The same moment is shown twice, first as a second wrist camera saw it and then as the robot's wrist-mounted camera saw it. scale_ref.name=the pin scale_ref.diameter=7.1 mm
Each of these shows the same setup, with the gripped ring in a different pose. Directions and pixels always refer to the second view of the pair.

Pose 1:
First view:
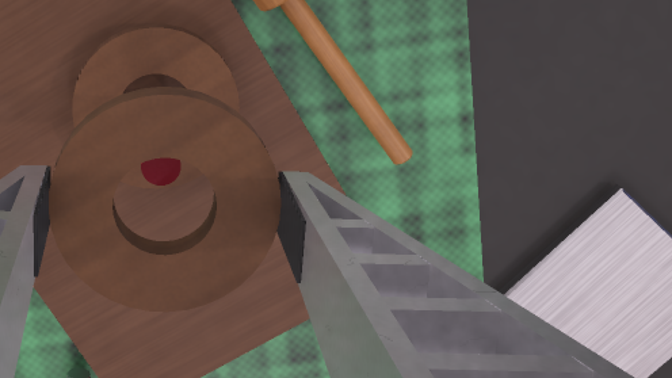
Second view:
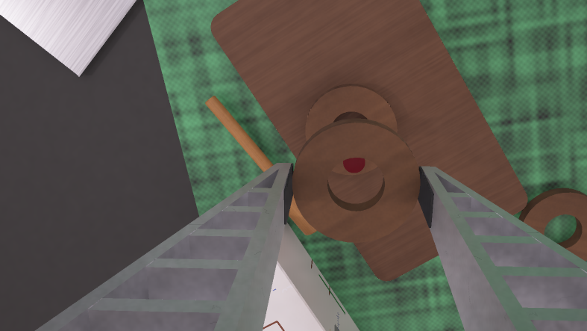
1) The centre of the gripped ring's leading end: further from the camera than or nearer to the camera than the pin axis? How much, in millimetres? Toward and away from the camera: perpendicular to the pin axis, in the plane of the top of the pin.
0.0 mm
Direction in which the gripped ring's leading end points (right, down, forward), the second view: [0.00, -0.27, 0.96]

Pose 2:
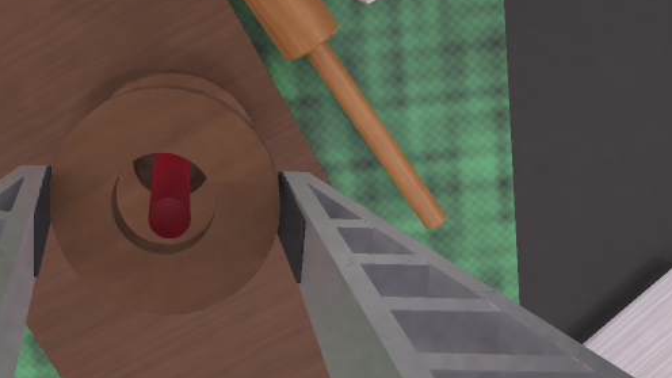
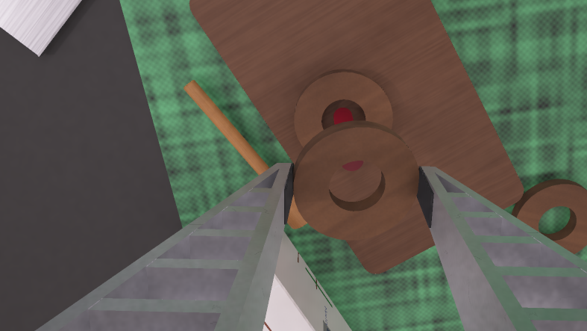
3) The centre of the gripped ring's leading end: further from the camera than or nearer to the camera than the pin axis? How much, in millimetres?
4.7 mm further
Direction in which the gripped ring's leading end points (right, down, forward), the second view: [-0.14, -0.39, 0.91]

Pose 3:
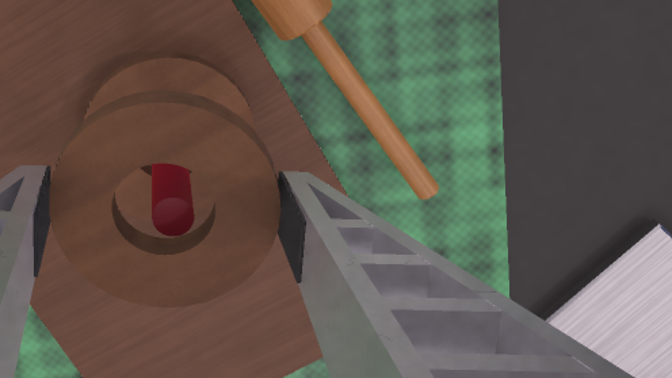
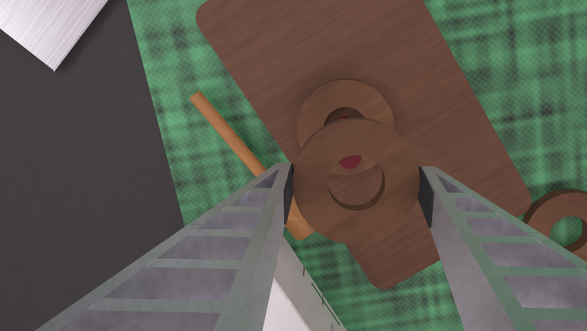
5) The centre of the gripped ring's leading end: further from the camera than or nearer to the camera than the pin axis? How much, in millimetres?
5.6 mm further
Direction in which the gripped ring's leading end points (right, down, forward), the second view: [-0.07, -0.15, 0.99]

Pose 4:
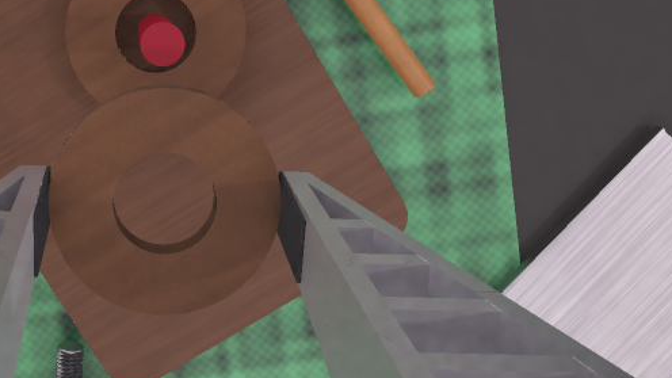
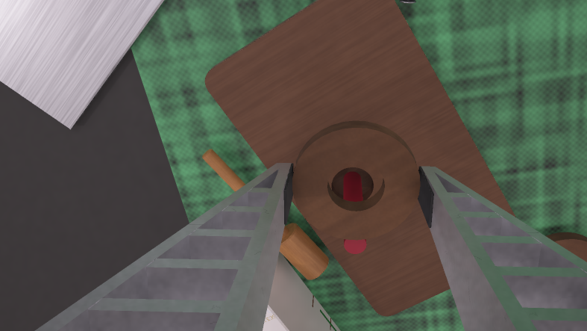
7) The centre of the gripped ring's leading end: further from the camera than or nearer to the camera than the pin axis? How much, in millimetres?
24.6 mm nearer
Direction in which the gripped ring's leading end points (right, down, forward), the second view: [0.00, -0.40, 0.92]
